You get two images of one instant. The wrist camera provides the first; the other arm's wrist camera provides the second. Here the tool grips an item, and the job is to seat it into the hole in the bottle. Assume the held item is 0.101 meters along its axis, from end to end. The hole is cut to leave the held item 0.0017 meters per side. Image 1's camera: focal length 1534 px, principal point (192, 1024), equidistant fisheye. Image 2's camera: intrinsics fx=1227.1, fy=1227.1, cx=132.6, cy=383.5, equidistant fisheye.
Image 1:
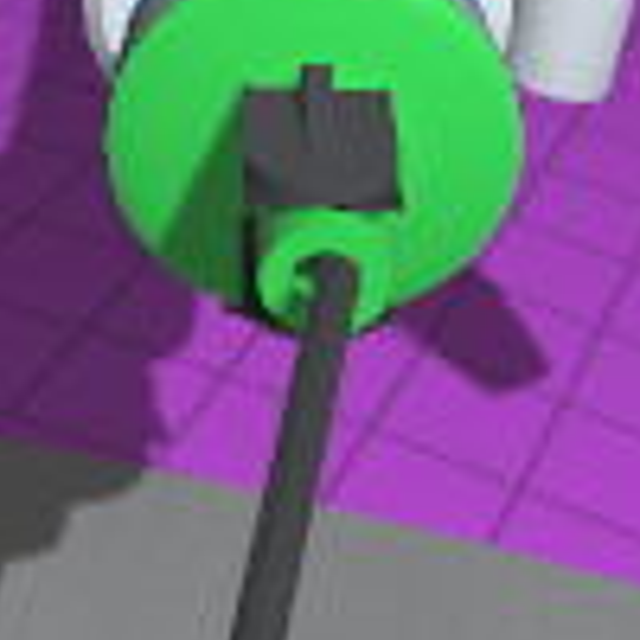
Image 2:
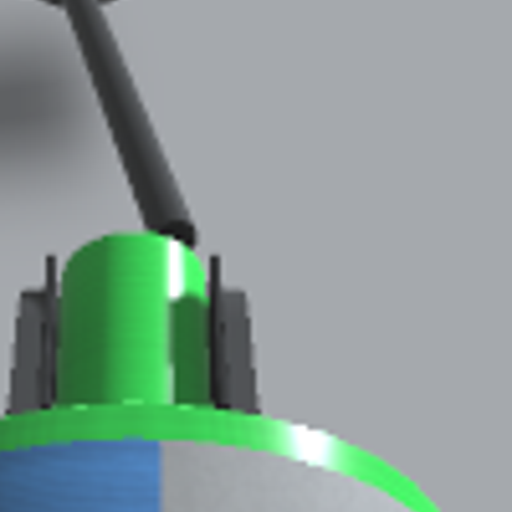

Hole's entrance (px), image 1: (325, 282)
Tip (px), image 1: (339, 272)
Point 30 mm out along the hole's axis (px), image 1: (336, 430)
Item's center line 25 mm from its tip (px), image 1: (304, 429)
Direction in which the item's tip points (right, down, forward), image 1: [0.20, -0.92, 0.35]
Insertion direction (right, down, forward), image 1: [0.03, -0.85, 0.53]
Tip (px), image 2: (174, 240)
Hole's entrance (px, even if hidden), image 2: (133, 283)
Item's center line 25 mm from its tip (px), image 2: (129, 125)
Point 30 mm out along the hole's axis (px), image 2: (133, 102)
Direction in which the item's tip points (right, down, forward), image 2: [0.19, 0.65, -0.73]
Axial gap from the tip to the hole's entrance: 5.2 mm
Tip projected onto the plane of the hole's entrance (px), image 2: (175, 275)
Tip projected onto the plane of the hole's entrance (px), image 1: (337, 250)
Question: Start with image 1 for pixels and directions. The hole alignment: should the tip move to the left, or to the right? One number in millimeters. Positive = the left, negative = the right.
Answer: 1.6
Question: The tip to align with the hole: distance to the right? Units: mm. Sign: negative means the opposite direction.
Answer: -1.6
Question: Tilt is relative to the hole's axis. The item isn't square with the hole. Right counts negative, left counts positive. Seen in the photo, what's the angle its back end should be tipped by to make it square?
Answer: -11°
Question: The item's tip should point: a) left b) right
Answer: a
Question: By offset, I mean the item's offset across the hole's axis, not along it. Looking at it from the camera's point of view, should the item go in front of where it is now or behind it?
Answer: behind
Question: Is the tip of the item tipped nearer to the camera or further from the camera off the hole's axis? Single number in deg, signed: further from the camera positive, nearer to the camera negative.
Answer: -10
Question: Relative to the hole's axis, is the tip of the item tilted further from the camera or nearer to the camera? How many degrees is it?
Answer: 10 deg nearer
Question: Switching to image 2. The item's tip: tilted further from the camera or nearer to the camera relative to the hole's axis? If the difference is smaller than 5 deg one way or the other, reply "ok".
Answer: Nearer
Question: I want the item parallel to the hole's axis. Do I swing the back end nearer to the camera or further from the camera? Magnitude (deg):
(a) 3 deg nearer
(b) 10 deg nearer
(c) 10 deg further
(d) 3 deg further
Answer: b
